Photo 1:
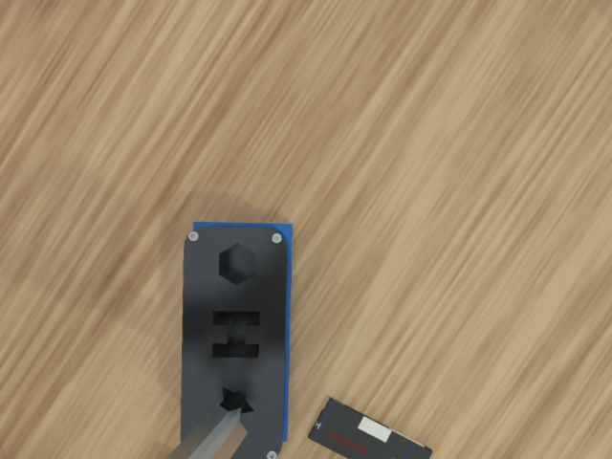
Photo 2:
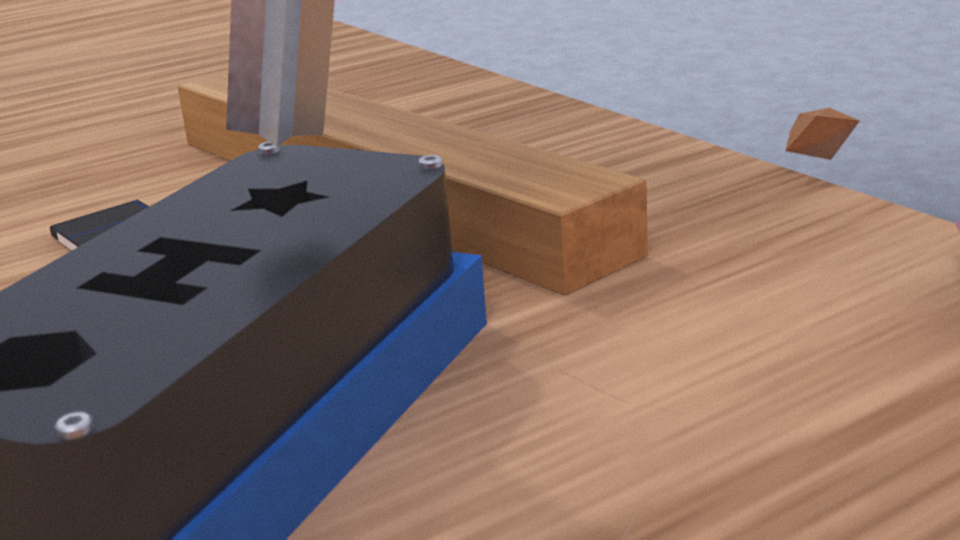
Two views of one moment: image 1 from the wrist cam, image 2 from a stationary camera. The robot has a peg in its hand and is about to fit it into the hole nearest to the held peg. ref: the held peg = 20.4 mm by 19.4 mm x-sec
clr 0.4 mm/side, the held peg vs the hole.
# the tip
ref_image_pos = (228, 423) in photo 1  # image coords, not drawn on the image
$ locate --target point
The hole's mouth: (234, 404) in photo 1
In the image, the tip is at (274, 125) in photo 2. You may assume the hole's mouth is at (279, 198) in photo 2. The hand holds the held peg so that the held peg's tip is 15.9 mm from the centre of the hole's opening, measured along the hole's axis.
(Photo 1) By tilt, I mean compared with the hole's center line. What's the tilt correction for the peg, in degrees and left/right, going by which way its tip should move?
13° left
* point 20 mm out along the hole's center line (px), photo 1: (227, 423)
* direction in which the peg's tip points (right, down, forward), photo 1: [0.22, -0.02, 0.98]
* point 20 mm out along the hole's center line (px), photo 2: (266, 110)
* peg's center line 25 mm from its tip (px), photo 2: (281, 13)
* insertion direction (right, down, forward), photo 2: [0.07, 0.91, 0.42]
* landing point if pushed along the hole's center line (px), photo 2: (284, 195)
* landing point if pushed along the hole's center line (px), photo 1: (234, 407)

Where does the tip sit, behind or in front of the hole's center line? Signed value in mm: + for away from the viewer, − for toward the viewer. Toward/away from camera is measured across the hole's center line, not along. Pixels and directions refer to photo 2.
+2

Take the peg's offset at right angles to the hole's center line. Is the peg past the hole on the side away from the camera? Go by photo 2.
Yes
